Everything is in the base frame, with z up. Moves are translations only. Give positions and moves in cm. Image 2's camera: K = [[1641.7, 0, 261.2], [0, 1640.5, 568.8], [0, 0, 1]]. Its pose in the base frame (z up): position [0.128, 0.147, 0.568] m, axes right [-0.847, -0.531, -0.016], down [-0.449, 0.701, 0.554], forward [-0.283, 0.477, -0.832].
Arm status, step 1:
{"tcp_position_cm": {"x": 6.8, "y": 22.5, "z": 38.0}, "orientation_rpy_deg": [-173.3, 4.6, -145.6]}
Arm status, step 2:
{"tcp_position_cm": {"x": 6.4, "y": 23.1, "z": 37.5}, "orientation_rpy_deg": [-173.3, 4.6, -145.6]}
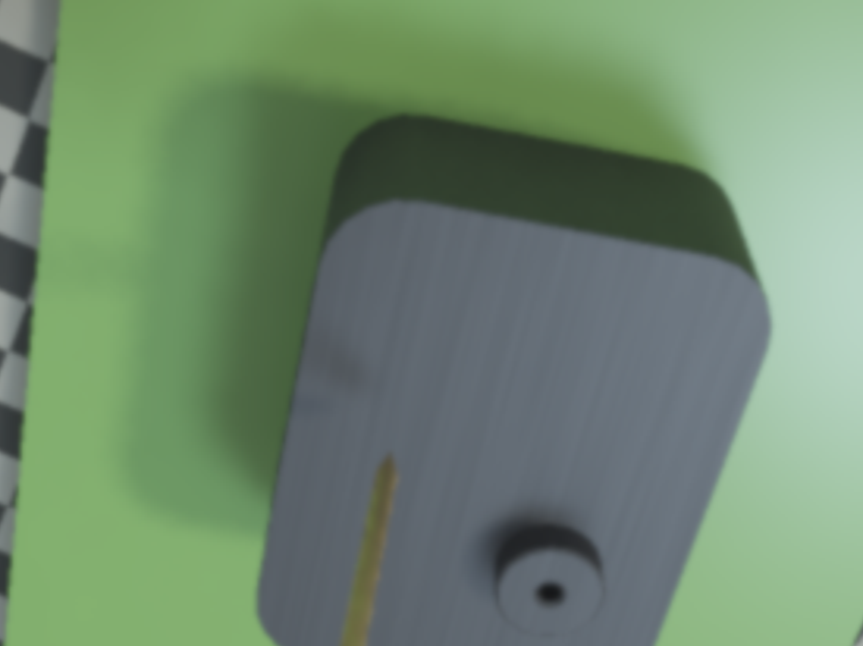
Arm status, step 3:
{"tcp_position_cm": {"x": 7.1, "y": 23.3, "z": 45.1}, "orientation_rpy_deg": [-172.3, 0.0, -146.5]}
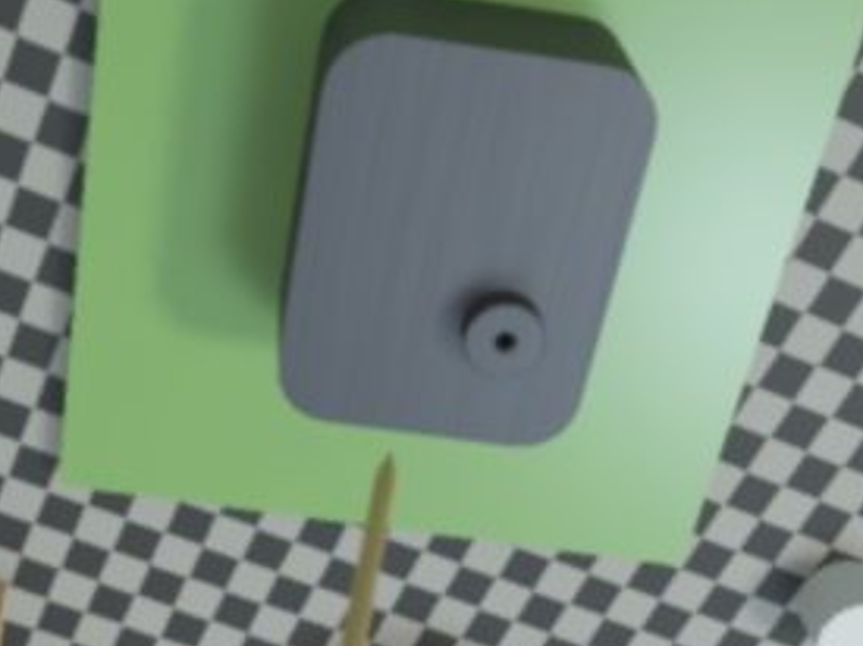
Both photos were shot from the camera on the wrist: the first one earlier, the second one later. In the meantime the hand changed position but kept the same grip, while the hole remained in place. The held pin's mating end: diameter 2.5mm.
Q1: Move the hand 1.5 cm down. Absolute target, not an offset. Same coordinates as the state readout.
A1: {"x": 7.1, "y": 23.3, "z": 43.6}
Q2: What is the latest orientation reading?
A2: [-172.3, 0.0, -146.5]
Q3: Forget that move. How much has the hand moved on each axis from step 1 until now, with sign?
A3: {"x": 0.3, "y": 0.8, "z": 7.1}
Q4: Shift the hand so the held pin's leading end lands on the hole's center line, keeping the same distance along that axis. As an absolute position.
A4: {"x": 3.8, "y": 24.0, "z": 45.1}
